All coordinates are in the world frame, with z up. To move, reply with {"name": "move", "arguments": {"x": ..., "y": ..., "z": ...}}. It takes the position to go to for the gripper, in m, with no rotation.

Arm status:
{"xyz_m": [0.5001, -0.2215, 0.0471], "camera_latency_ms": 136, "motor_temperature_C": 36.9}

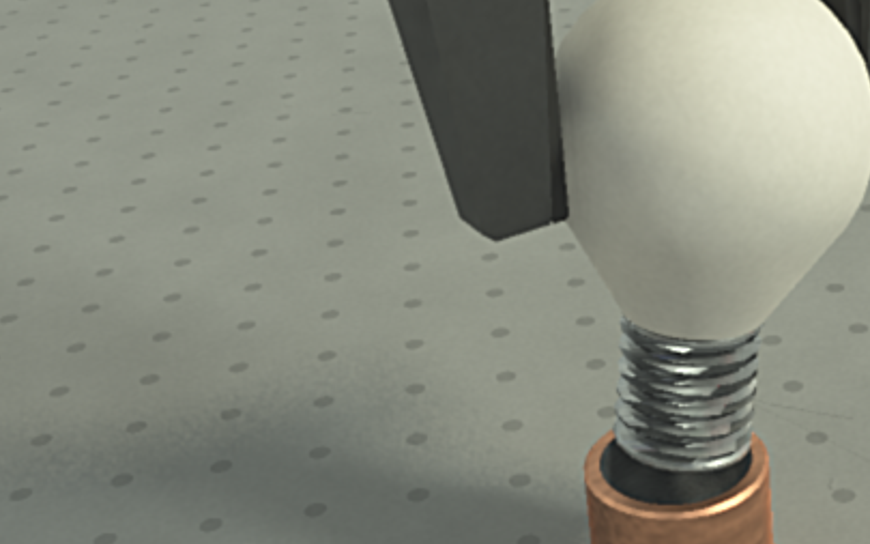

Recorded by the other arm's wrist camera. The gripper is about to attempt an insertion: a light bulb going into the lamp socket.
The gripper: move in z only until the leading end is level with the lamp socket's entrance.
{"name": "move", "arguments": {"x": 0.5001, "y": -0.2215, "z": 0.0447}}
